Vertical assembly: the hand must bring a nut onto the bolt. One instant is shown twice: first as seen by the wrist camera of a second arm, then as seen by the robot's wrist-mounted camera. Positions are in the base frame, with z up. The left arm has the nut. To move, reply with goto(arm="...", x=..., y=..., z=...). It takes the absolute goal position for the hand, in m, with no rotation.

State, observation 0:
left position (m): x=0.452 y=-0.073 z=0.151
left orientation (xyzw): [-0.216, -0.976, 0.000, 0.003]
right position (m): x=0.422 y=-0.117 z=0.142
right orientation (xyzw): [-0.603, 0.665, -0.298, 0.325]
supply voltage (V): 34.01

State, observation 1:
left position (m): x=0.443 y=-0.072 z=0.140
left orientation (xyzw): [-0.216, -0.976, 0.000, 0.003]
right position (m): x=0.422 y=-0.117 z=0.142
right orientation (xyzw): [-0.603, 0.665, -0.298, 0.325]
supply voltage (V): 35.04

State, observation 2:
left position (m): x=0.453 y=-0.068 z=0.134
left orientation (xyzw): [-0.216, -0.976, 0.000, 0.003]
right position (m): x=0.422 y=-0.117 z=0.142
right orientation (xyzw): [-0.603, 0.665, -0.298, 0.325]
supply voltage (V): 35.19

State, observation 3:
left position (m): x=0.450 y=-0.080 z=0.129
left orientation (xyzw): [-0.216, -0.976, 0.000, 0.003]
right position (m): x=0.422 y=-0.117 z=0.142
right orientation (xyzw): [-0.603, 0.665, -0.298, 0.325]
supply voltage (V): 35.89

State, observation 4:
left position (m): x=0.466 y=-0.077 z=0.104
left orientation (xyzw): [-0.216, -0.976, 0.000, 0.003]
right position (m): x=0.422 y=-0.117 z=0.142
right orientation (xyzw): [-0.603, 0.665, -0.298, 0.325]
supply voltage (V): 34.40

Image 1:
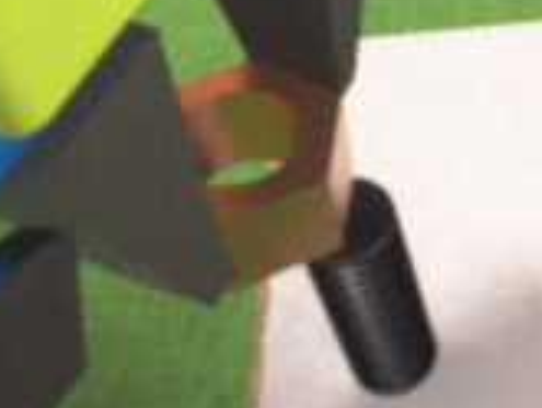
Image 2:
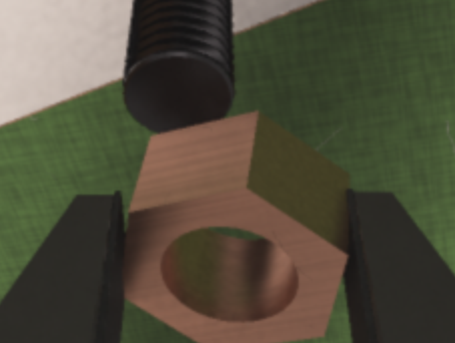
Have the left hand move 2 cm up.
goto(arm="left", x=0.466, y=-0.077, z=0.124)
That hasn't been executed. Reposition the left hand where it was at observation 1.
goto(arm="left", x=0.443, y=-0.072, z=0.140)
